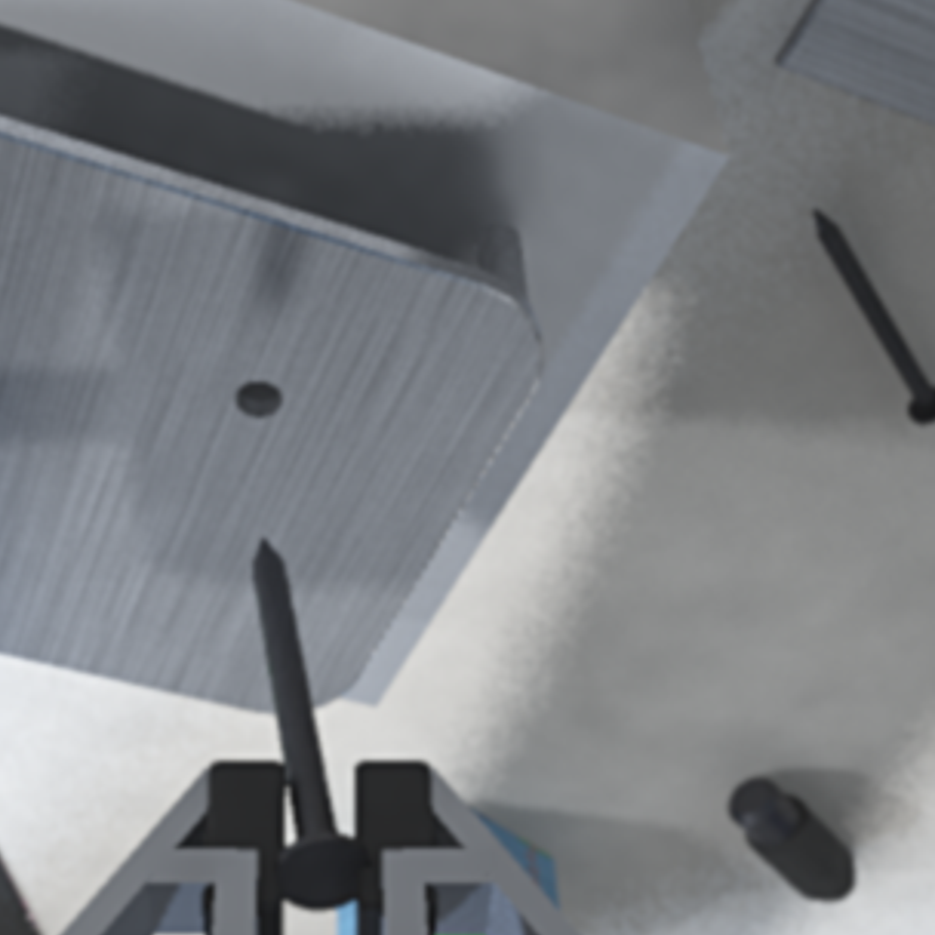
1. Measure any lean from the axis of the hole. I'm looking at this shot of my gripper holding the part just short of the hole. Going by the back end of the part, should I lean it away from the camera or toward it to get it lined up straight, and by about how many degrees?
Away from the camera, 13.7°
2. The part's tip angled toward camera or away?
away
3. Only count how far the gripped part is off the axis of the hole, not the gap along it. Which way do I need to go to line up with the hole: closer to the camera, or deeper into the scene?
Closer to the camera.
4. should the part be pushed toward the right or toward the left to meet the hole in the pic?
toward the left
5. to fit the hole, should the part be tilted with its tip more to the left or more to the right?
right
